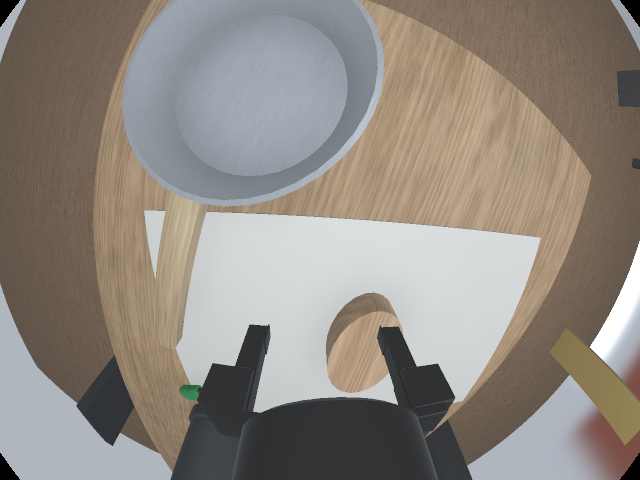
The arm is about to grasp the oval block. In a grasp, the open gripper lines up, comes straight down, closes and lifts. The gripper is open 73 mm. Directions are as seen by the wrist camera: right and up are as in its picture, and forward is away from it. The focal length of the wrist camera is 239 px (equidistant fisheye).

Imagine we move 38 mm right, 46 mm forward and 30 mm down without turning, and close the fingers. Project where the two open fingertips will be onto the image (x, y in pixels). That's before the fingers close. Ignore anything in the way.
(325, 343) and (404, 340)

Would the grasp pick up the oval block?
Yes.

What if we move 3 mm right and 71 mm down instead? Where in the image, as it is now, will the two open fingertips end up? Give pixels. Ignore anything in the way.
(280, 411) and (373, 410)

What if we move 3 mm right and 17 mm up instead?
(273, 307) and (383, 308)

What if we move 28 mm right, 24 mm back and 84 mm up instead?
(310, 194) and (435, 202)

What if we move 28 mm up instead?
(268, 289) and (380, 292)

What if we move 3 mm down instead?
(270, 334) and (377, 335)

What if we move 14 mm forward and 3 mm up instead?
(273, 319) and (373, 320)

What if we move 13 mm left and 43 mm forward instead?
(265, 311) and (352, 314)

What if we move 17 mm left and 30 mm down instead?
(250, 366) and (352, 370)
